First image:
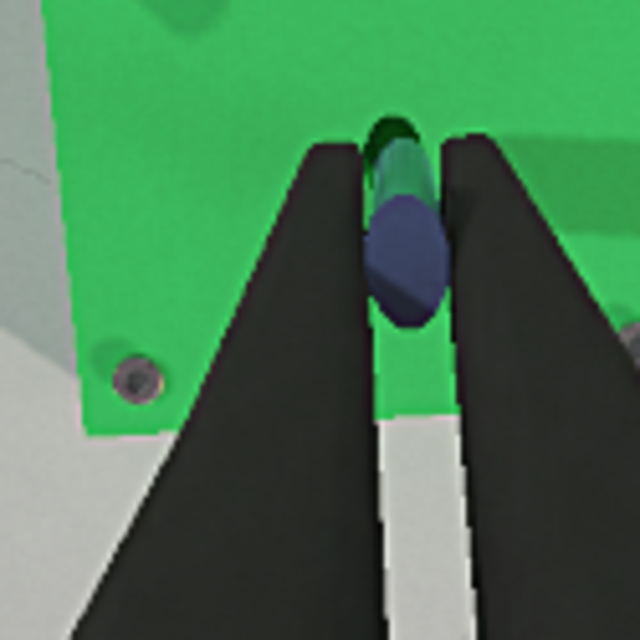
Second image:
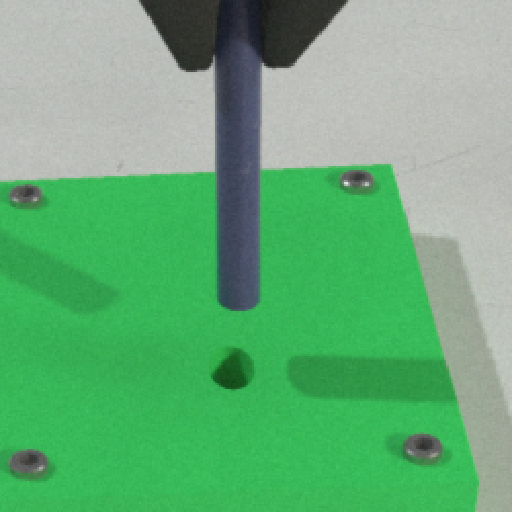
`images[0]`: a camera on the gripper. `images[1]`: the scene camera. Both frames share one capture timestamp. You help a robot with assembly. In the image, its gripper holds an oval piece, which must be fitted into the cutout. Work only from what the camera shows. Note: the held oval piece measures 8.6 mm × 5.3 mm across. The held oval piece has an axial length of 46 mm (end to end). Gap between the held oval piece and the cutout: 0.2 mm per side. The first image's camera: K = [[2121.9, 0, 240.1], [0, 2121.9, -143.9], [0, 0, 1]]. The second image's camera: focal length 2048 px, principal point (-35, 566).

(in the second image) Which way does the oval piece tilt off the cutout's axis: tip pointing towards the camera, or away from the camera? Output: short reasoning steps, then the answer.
Tip at (238, 297)
30 mm back along its center line: (237, 47)
If it were straight, that would be at (245, 66)
The difference has a component of 22.9 px away from the camera
At about 4.28 px/mm, that's 22.9 / 4.28 = 5.4 mm
Its rear end leans asin(5.4 / 30) = 10° that way, so its tip points towards the camera
=> towards
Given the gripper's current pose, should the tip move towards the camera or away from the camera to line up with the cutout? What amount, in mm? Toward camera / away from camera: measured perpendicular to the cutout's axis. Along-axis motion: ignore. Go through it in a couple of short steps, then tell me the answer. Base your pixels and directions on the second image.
The second image: tip at (238, 297), cutout at (231, 367)
The first image: tip at (405, 188), cutout at (394, 163)
Let g be the gap along the axis, d the offset away from the second image's camera, and s the offset to the right in the second image
s ≈ 0.6 mm
In the second image it looks 8.4 mm out along the axis: 0.81 g + 0.58 d = 8.4
In the first image it looks 2.2 mm out along the axis: 0.27 g - 0.96 d + 0.11 s = 2.2
Solving: g = 10.0 mm, d = 0.6 mm
=> towards, 0.6 mm
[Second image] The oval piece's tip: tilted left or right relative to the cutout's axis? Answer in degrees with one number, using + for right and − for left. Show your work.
Tip at (238, 297)
30 mm back along its center line: (237, 47)
If it were straight, that would be at (245, 66)
The difference has a component of 8.5 px left
At about 9.14 px/mm, that's 8.5 / 9.14 = 0.9 mm
Its rear end leans asin(0.9 / 30) = 2° that way, so its tip points right
=> 2
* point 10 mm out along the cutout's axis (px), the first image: (397, 194)
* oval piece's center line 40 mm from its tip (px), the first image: (406, 250)
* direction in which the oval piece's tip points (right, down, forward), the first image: [0.07, 0.05, 1.00]
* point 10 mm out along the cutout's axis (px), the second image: (233, 299)
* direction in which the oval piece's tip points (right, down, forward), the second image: [0.07, 0.86, 0.51]
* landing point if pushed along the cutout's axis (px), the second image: (236, 365)
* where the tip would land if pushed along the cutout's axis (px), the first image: (401, 157)
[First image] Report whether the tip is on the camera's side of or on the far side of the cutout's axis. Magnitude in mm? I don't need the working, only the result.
camera's side, 0.5 mm
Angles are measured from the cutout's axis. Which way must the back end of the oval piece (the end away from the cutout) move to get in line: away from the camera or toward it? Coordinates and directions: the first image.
Away from the camera
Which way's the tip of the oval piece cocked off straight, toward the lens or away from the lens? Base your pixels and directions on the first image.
Away
